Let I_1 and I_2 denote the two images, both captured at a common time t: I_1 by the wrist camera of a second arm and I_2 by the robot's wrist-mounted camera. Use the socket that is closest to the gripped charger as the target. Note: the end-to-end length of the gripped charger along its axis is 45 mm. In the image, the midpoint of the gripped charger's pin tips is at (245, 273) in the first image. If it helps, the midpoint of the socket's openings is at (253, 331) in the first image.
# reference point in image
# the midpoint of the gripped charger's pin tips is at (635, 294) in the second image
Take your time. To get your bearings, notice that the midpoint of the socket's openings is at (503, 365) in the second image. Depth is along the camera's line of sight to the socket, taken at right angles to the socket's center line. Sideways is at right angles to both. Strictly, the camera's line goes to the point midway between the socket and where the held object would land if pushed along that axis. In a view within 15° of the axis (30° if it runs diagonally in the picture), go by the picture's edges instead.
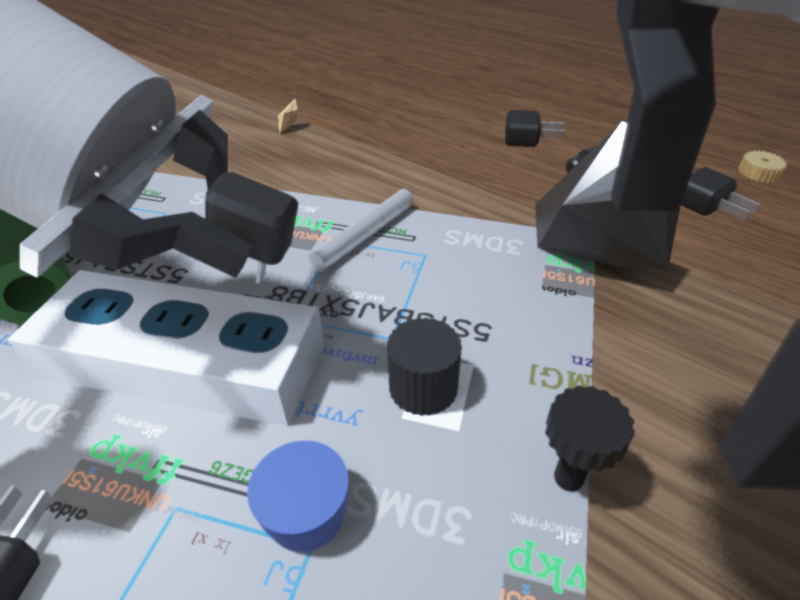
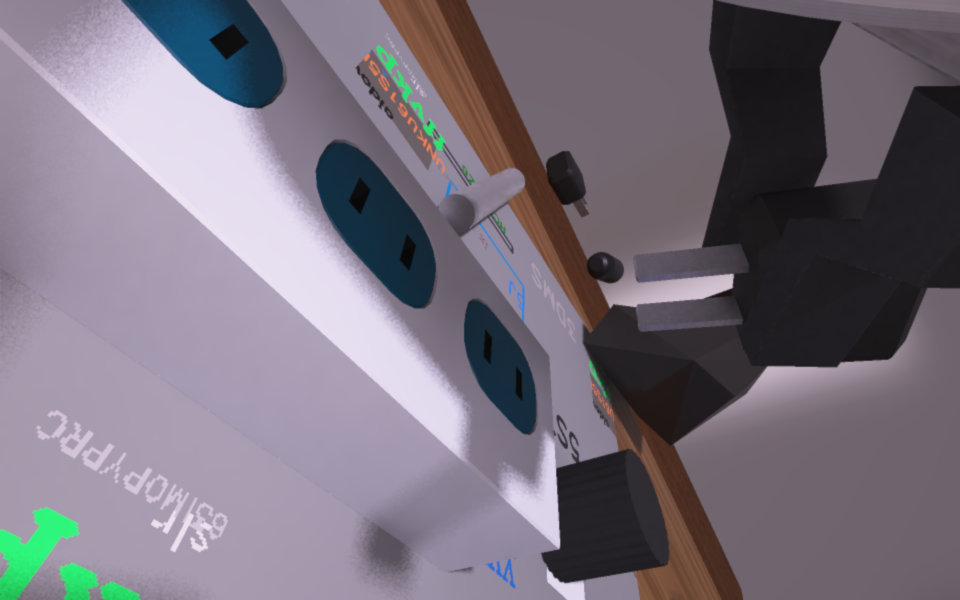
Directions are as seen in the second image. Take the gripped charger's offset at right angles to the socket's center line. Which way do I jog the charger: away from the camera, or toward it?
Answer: toward
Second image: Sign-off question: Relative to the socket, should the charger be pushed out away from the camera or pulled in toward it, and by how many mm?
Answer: In toward the camera, 4 mm
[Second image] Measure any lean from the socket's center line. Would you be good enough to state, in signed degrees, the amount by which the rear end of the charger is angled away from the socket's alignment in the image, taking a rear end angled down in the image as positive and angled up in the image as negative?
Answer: +16°
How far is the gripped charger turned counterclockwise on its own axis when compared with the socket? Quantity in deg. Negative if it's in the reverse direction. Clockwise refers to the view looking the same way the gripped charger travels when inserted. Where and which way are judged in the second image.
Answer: 0
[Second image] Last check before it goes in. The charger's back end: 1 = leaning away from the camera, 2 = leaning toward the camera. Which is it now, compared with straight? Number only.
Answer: 1
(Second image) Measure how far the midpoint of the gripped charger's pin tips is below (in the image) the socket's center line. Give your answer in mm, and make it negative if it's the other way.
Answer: -4
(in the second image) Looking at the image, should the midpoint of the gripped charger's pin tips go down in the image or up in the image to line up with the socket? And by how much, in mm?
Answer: 4 mm down
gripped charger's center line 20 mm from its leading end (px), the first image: (249, 240)
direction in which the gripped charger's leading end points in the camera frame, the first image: [-0.29, 0.60, 0.75]
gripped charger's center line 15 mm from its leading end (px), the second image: (720, 286)
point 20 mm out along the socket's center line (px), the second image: (595, 332)
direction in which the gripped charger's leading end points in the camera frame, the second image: [-0.97, 0.09, 0.24]
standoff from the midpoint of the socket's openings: 29 mm
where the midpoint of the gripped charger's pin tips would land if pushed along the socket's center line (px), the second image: (504, 344)
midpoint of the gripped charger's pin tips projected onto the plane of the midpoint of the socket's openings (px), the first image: (259, 321)
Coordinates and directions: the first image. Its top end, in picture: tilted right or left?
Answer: right
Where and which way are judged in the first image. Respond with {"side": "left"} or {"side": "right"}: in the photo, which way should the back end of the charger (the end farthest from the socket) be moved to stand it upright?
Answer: {"side": "left"}
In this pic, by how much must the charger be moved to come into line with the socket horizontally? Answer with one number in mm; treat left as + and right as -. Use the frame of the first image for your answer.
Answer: +3 mm
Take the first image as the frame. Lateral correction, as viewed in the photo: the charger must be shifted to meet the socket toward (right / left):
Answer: Left
